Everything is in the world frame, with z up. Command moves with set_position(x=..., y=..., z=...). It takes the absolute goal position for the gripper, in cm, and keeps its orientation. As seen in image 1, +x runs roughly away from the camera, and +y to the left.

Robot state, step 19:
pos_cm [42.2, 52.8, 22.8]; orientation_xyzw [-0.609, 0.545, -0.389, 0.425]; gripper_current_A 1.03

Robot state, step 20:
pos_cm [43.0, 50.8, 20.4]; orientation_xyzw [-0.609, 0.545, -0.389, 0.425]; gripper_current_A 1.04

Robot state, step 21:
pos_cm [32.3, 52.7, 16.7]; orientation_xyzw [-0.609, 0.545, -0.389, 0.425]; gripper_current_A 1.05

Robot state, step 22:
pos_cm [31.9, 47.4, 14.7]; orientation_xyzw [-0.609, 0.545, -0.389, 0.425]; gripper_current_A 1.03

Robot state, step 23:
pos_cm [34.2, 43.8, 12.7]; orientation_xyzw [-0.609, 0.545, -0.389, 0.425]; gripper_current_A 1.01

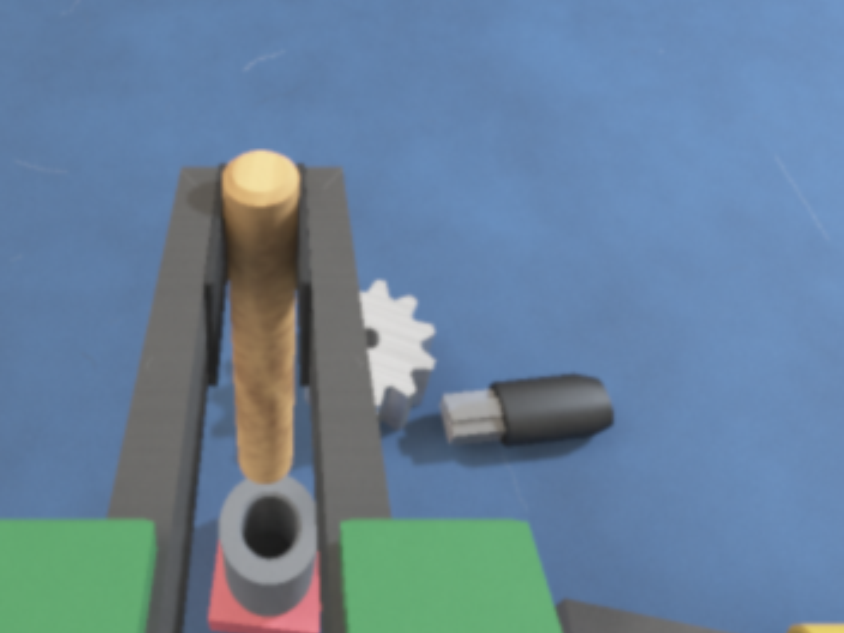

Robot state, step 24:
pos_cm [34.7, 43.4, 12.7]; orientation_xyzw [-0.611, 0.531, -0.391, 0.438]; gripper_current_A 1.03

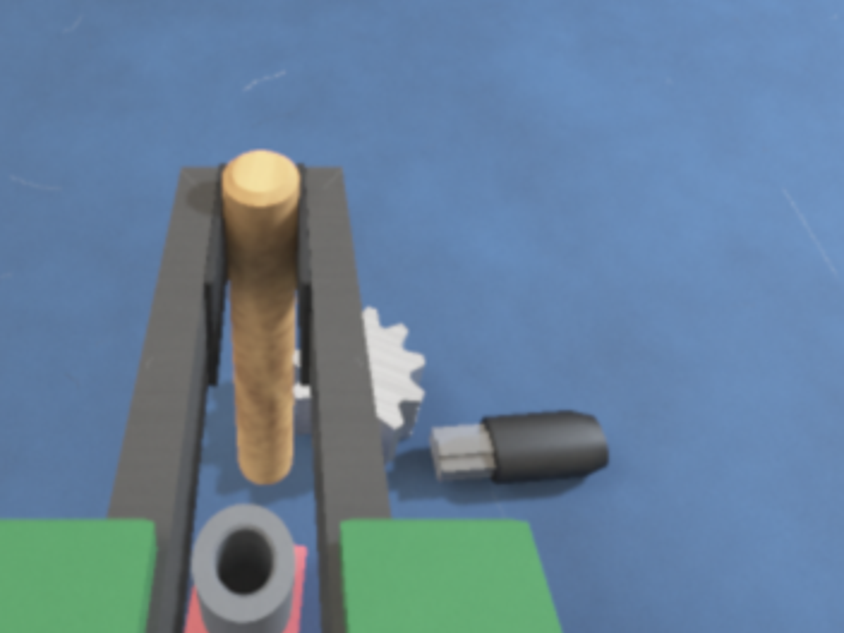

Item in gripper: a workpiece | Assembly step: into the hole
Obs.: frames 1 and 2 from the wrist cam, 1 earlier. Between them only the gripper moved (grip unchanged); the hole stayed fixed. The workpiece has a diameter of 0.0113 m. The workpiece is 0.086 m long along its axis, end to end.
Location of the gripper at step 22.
[31.9, 47.4, 14.7]
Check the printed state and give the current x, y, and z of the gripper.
[34.7, 43.4, 12.7]
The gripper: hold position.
set_position(x=34.7, y=43.4, z=12.7)
